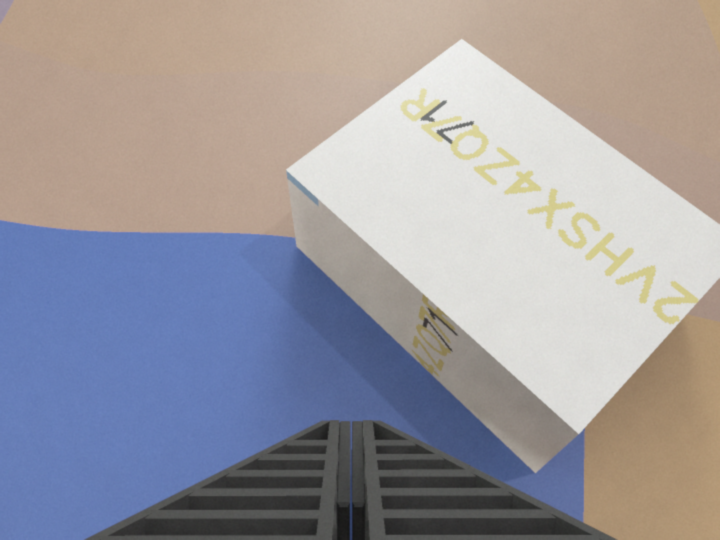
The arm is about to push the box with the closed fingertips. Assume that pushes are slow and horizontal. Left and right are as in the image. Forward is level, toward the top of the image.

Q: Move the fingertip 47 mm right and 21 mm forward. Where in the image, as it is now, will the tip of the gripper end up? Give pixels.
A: (601, 337)

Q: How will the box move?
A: It slides, and turns counterclockwise by about 35° (seen from above).

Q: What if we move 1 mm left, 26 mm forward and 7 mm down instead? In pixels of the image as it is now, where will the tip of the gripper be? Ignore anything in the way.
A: (346, 329)
